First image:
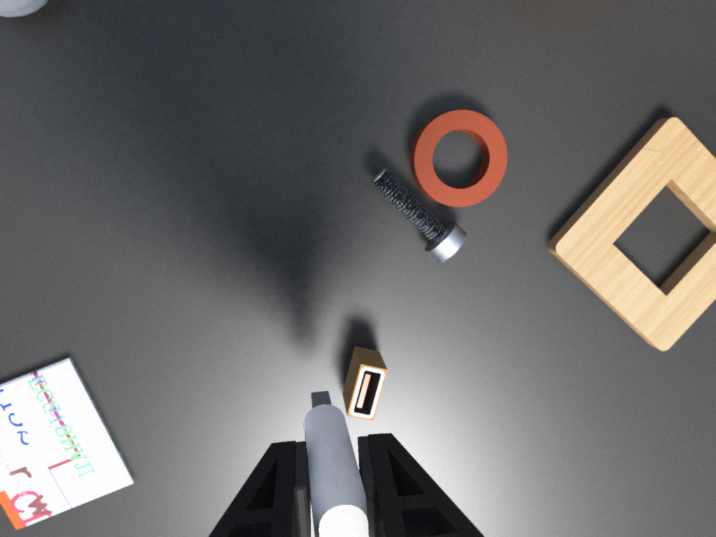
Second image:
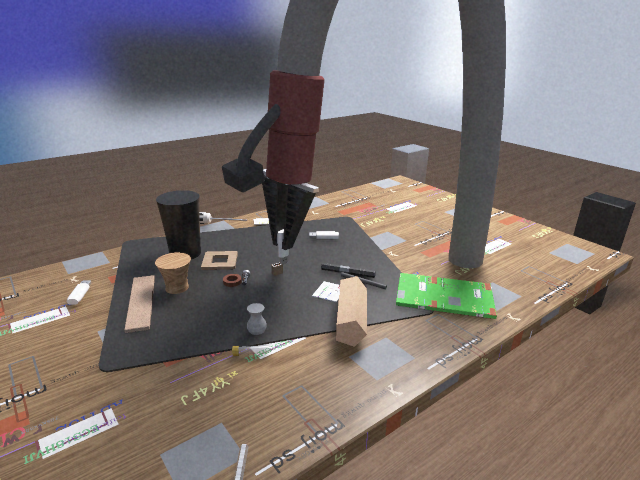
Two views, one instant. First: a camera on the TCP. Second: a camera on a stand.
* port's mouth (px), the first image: (367, 392)
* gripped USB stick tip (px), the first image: (321, 413)
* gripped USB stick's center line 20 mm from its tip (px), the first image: (328, 453)
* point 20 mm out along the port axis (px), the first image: (378, 427)
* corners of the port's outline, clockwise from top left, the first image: (364, 369), (381, 373), (370, 415), (352, 412)
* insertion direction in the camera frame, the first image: [-0.11, -0.19, 0.98]
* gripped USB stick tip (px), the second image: (283, 263)
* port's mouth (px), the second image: (277, 264)
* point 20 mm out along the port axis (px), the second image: (276, 252)
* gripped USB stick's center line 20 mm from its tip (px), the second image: (283, 250)
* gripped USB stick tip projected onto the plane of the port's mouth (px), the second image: (283, 267)
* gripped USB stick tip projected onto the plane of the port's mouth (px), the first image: (320, 402)
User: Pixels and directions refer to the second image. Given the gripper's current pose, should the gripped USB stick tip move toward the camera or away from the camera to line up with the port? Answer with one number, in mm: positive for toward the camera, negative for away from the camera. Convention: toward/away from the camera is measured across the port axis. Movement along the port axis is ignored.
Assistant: -8.3
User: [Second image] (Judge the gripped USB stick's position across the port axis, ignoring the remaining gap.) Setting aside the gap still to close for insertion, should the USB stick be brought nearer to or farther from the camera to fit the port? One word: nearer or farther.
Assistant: farther
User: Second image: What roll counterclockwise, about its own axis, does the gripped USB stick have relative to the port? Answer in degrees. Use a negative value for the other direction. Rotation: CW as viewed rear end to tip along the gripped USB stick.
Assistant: 18
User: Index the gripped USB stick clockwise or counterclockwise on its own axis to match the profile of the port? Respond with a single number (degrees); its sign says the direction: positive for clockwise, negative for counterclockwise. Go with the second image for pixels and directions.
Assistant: 18
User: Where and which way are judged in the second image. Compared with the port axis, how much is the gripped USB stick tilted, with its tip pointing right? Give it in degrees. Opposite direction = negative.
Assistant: 1
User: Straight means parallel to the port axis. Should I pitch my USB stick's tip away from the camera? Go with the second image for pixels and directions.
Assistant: Yes.
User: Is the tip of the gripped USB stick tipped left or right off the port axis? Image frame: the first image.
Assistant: left
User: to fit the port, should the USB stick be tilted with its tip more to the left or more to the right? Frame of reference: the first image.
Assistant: right
